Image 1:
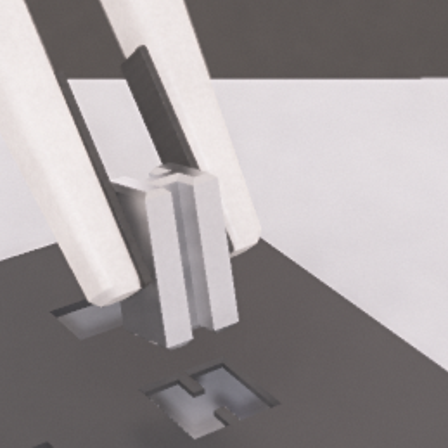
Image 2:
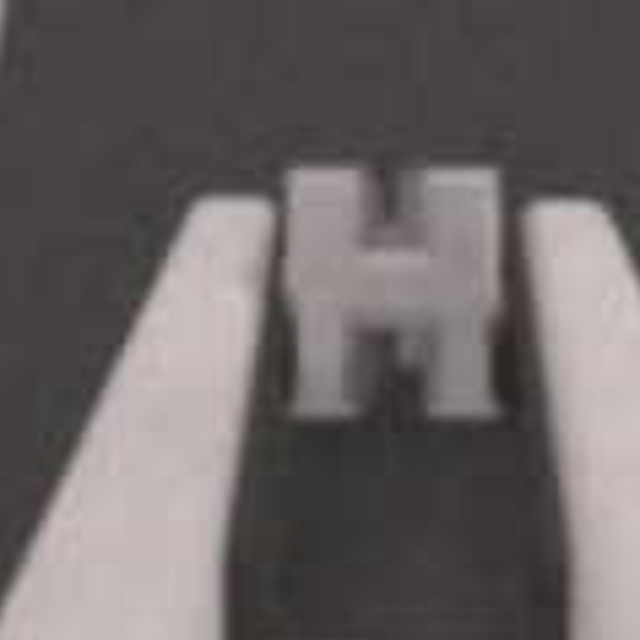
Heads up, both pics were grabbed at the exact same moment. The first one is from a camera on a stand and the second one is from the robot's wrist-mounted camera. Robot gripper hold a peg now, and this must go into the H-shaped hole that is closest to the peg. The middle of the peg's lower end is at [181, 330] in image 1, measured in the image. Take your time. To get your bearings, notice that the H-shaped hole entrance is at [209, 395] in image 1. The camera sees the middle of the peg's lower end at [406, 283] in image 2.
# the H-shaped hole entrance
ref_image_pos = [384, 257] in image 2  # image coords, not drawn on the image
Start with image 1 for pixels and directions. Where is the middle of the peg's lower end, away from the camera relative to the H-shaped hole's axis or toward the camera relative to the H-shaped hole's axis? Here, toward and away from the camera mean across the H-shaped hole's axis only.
away

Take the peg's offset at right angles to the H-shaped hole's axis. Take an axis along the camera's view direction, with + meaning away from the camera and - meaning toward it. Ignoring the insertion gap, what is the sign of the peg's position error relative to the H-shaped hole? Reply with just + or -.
+

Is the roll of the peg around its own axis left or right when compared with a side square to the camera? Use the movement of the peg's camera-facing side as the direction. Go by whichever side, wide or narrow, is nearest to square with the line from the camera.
right

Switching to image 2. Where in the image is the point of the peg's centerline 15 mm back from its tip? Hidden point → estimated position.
[399, 286]

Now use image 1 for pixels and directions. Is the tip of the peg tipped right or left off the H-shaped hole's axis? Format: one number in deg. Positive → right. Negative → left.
+8

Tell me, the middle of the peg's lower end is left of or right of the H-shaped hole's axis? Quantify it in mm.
4.6 mm left

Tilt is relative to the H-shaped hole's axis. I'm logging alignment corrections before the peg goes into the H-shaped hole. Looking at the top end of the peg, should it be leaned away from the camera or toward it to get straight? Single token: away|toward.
toward

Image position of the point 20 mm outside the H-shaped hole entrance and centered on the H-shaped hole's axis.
[208, 295]

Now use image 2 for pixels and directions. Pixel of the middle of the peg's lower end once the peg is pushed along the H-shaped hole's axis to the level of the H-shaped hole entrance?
[410, 318]

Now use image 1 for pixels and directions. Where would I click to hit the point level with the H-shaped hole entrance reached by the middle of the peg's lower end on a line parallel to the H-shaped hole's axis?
[182, 386]

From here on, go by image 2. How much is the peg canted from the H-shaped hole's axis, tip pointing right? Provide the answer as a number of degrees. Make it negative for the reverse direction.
+1
